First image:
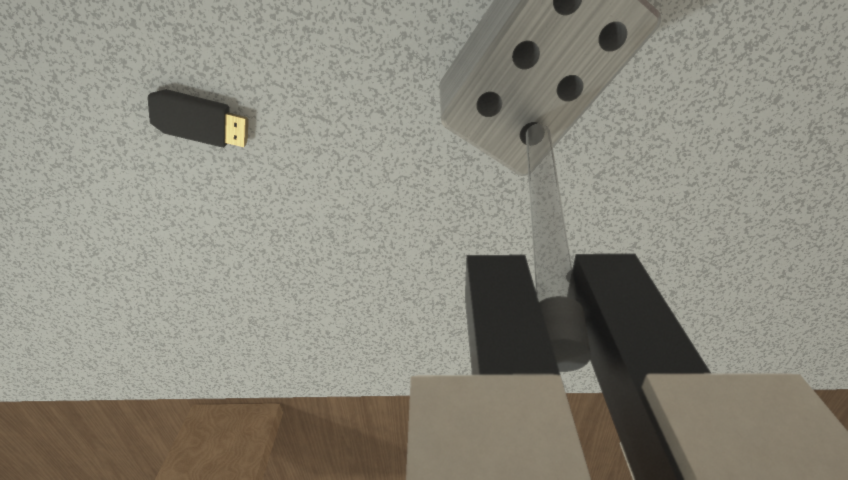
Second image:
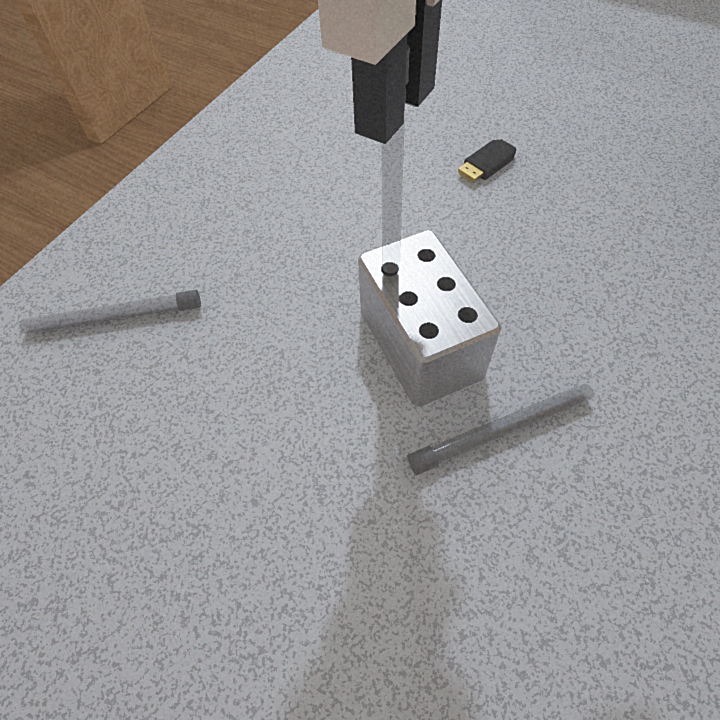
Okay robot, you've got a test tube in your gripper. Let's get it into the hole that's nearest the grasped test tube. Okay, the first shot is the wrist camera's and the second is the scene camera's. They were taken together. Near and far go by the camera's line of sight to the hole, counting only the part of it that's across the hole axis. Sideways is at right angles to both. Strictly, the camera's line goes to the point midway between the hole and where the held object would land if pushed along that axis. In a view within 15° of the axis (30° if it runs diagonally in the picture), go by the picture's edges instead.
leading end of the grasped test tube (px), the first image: [537, 133]
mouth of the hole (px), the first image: [532, 134]
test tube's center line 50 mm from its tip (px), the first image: [547, 216]
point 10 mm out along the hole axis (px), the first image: [537, 144]
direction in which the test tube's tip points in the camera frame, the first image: [0.15, -0.63, 0.77]
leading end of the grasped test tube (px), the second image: [390, 267]
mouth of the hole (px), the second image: [389, 269]
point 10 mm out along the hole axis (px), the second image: [390, 254]
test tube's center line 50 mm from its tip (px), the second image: [392, 170]
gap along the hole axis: 3.1 mm
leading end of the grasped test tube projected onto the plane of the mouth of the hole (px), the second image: [390, 271]
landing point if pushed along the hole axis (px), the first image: [536, 130]
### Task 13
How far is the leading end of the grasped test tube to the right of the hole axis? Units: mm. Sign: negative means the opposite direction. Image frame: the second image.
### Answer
0.5
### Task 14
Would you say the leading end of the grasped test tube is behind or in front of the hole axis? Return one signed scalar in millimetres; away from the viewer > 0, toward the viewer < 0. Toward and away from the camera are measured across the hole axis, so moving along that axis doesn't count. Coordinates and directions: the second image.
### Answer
-1.8
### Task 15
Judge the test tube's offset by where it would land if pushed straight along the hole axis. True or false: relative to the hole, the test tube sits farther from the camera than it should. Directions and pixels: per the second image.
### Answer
False
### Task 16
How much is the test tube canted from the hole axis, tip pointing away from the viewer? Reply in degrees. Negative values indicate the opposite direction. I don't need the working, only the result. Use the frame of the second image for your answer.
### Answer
-9
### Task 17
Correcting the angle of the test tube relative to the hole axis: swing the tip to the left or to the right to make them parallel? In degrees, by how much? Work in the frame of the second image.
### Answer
0°
